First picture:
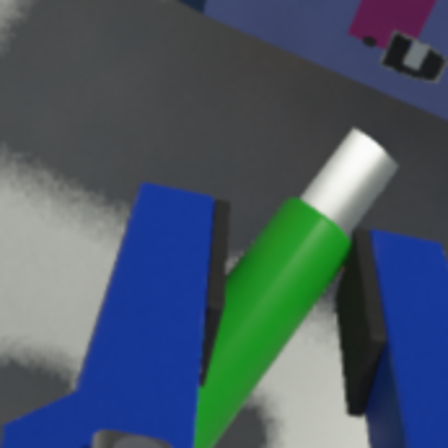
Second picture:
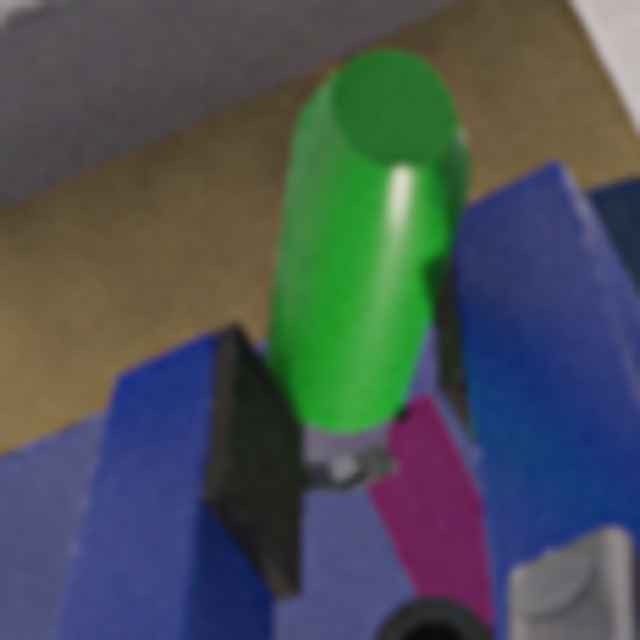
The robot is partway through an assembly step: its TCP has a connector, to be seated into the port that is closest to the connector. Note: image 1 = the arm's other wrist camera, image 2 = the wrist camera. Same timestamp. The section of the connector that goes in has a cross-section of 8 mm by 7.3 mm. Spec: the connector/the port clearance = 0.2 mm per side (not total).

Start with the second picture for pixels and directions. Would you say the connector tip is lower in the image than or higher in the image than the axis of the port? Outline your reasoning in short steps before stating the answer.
Tip at [323, 416], port at [333, 444]
Gap along the axis ≈ 15.8 mm
Pushed straight in, it lands at [338, 434]
Its miss has a component of 9.3 px up in the image
Scale that way ≈ 10.93 px/mm
Offset = 9.3 / 10.93 = 0.9 mm
Answer: Higher

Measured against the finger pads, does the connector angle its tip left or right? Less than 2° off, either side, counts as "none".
Left

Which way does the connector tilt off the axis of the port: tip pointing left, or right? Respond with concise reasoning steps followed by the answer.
Tip at [323, 416]
50 mm back along its center line: [390, 124]
If it were straight, that would be at [254, 328]
The difference has a component of 132.7 px right
At about 16.6 px/mm, that's 132.7 / 16.6 = 8.0 mm
Its tail end leans asin(8.0 / 50) = 9° that way, so its tip points left
Answer: Left

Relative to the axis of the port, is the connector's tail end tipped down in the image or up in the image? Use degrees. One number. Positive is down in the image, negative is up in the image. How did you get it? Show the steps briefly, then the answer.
Tip at [323, 416]
50 mm back along its center line: [390, 124]
If it were straight, that would be at [254, 328]
The difference has a component of 210.7 px up in the image
At about 16.32 px/mm, that's 210.7 / 16.32 = 12.9 mm
Its tail end leans asin(12.9 / 50) = 15° that way, so its tip points down in the image
Answer: -15

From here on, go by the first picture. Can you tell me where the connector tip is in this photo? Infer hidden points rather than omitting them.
[373, 153]

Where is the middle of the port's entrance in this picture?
[414, 59]

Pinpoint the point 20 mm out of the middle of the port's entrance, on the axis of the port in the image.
[369, 181]

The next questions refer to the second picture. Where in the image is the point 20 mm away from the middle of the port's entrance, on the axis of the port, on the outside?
[314, 421]

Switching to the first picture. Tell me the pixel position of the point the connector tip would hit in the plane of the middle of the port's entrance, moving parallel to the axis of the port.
[408, 59]

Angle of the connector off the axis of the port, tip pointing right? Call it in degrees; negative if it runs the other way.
15

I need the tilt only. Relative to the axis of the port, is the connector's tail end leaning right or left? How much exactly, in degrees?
Left, 15°
